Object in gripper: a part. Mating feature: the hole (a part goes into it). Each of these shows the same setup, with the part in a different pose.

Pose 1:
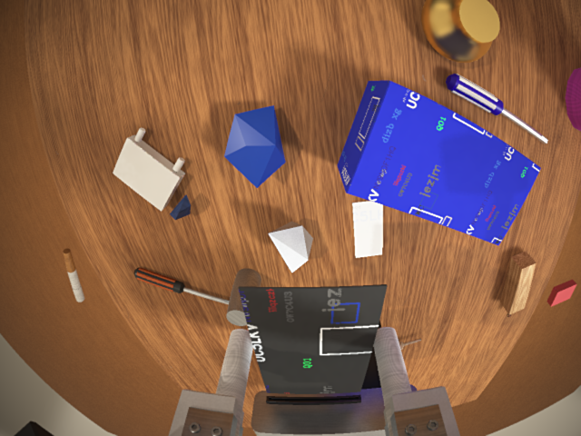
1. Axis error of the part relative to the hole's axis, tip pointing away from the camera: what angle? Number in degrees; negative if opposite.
0

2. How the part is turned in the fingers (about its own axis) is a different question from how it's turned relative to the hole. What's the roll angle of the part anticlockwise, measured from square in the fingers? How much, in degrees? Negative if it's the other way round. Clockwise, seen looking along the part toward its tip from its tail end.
0

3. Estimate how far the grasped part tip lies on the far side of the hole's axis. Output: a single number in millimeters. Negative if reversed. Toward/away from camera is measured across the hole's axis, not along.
0.0

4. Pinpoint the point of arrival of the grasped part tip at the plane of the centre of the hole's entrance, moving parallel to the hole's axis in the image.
x=313, y=399

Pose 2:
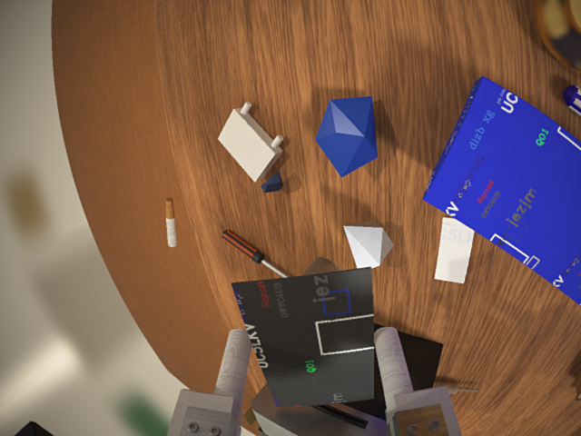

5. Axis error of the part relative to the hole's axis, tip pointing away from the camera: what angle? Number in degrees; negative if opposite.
-8

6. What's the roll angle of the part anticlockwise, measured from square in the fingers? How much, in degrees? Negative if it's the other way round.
-1

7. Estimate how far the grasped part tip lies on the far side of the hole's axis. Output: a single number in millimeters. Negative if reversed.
-1.1

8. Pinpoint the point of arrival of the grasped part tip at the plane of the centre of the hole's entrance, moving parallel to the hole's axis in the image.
x=324, y=406

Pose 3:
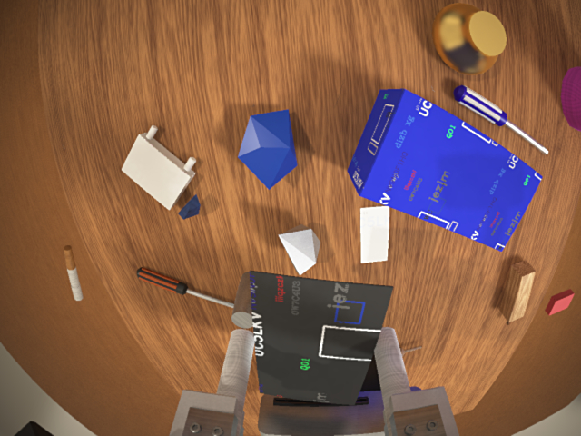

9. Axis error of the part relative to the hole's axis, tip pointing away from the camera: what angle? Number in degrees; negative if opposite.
-4

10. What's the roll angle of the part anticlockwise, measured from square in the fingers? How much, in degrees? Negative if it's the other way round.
-7

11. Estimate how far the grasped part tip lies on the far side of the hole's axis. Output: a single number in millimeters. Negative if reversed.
-4.7

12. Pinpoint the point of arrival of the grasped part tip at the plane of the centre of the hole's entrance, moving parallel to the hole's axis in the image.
x=306, y=407

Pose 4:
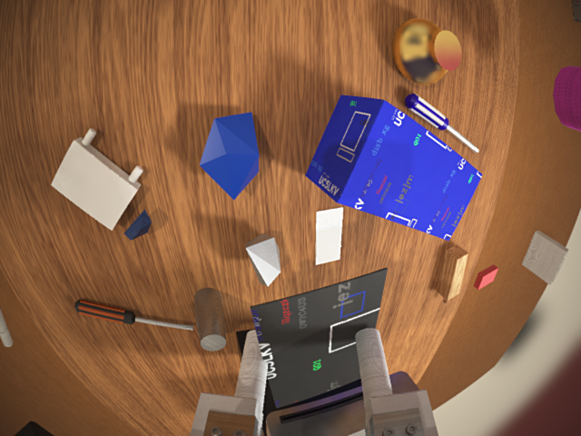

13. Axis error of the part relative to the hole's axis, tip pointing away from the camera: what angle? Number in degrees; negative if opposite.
5

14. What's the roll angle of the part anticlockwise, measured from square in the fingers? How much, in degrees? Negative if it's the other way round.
22

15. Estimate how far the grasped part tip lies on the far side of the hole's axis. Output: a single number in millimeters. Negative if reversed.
1.2

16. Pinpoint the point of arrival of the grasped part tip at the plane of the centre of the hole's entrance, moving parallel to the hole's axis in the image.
x=318, y=402

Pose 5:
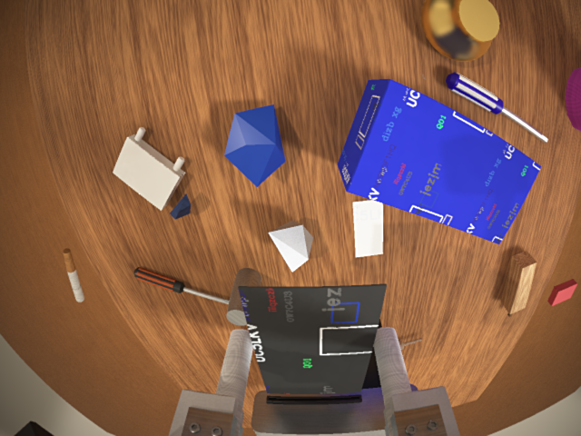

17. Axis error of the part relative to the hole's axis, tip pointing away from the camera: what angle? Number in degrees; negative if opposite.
0

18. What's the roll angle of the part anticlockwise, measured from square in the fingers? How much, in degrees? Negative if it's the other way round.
0

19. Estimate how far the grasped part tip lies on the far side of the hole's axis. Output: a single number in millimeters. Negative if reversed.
0.0

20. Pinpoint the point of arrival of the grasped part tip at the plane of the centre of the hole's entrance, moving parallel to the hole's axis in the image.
x=314, y=399

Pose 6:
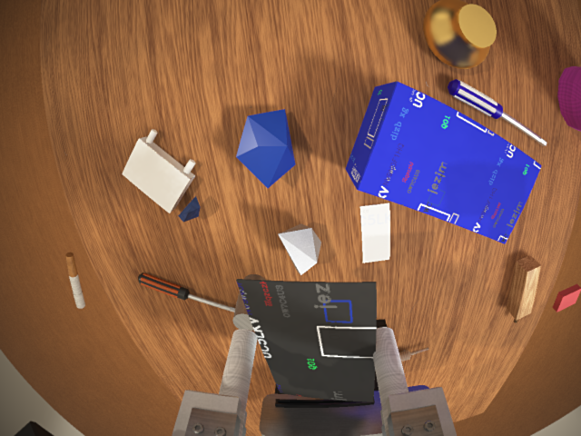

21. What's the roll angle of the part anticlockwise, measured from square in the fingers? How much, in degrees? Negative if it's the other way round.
-13

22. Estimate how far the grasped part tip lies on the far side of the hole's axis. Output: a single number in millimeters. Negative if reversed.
0.0

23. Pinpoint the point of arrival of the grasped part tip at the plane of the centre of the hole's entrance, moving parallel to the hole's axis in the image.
x=325, y=402

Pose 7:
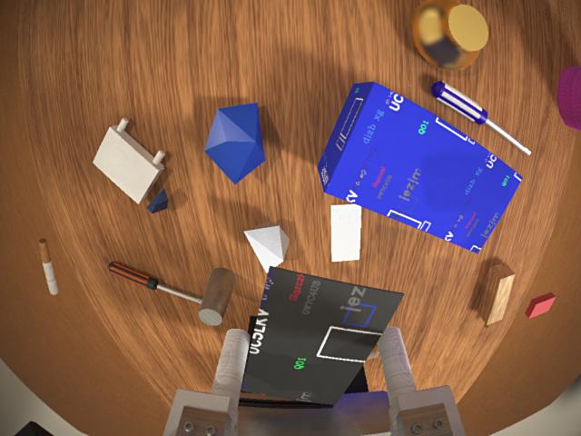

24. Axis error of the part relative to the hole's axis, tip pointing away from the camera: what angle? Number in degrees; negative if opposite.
-4

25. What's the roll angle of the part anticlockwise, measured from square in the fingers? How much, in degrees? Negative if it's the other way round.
1

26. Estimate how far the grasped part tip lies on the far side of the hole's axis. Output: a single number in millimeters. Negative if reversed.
-1.2

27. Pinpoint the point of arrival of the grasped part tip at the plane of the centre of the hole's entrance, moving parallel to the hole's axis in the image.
x=289, y=404

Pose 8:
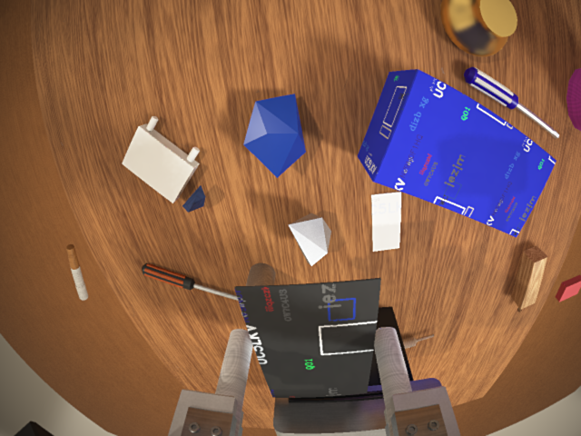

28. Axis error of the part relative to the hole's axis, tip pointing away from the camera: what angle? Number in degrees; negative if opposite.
-2

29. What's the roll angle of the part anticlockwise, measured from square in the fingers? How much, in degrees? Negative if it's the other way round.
0

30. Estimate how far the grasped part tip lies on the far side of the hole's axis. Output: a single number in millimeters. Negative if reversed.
-2.0

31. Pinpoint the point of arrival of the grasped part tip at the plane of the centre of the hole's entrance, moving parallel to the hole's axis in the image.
x=319, y=398
